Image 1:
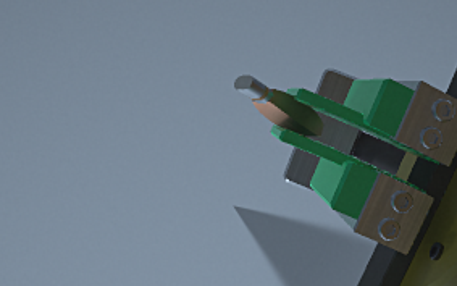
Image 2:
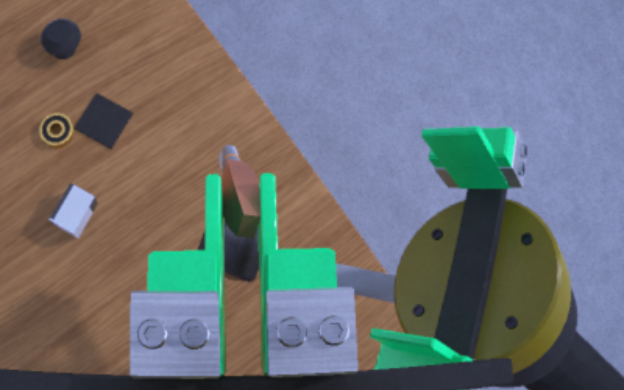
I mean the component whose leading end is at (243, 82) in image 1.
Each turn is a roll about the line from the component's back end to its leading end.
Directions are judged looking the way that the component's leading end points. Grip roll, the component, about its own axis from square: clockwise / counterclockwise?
clockwise
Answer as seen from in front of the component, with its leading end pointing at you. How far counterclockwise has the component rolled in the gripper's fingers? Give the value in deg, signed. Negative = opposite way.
16
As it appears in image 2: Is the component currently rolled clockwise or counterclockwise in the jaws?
clockwise
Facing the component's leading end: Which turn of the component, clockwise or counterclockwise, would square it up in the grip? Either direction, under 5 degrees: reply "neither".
clockwise
